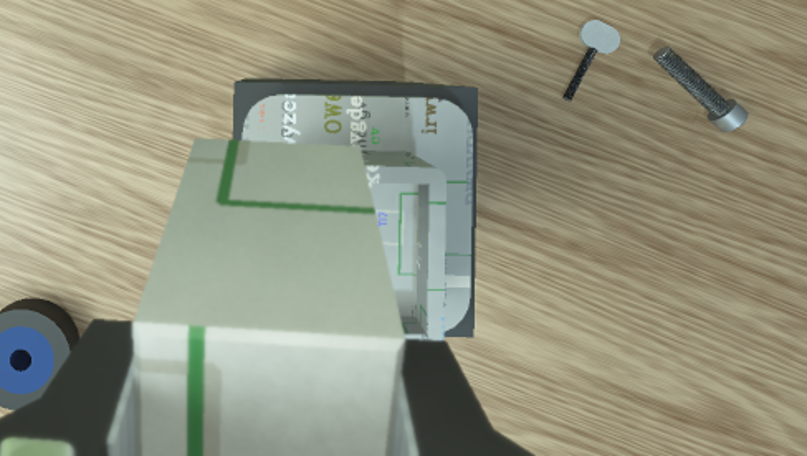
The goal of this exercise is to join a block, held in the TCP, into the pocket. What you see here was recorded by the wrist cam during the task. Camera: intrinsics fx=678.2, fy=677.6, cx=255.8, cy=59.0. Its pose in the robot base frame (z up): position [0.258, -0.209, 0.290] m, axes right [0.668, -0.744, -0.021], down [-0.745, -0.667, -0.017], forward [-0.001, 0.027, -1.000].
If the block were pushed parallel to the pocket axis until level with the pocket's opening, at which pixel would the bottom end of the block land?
[273, 184]

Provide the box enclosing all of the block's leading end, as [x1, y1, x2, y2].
[199, 140, 354, 281]

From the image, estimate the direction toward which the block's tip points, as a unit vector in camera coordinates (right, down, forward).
[0.05, -0.29, 0.95]

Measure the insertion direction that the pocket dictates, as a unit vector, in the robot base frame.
[0.00, 0.00, -1.00]

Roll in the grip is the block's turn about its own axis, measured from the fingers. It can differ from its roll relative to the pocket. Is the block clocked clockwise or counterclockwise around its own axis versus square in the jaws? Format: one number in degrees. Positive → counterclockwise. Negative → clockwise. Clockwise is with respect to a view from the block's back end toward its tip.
0

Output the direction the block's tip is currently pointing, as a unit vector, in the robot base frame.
[0.25, 0.18, -0.95]

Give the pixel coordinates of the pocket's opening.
[352, 257]

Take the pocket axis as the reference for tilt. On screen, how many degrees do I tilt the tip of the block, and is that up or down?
18°, down

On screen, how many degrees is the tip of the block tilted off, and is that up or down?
18°, up

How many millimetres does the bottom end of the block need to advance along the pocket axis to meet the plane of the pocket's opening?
30.0 mm

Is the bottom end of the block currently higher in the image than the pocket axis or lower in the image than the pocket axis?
higher

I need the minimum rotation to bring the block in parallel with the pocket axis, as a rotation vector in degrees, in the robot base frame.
[-11, 15, 0]

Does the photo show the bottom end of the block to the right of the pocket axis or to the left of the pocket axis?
left

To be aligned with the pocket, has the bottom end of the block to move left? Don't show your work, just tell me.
no

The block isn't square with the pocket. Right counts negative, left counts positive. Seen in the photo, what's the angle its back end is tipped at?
2°

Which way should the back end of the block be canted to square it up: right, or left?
It should be canted right.

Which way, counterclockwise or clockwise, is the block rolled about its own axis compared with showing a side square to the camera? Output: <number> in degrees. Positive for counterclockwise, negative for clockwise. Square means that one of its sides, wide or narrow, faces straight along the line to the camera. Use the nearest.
0

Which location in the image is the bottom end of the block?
[273, 212]
